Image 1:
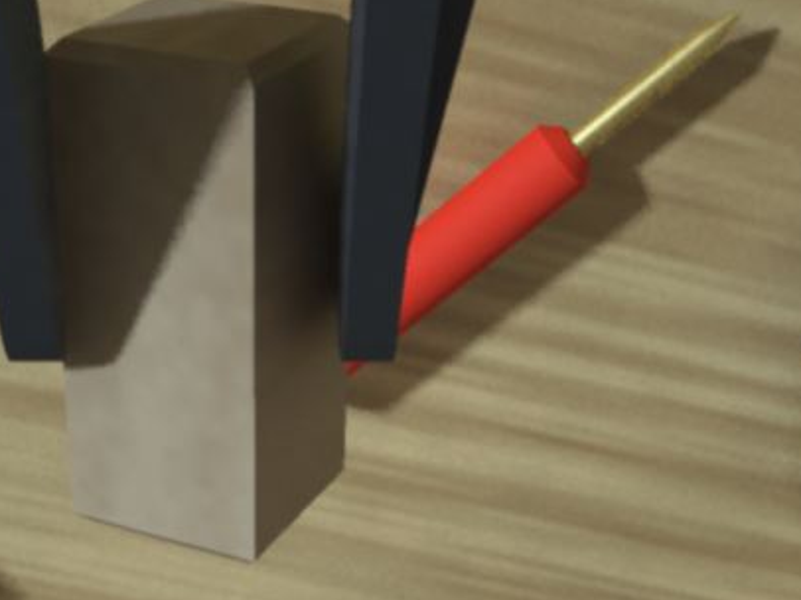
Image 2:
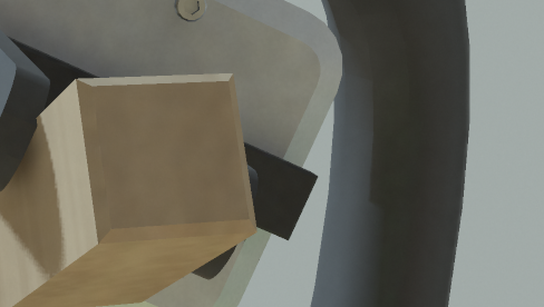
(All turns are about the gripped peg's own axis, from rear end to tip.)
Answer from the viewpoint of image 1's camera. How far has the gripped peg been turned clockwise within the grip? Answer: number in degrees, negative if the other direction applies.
27.2
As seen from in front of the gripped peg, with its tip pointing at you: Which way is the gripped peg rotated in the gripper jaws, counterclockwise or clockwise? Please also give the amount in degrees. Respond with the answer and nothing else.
counterclockwise, 27.2°
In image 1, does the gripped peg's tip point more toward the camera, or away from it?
away
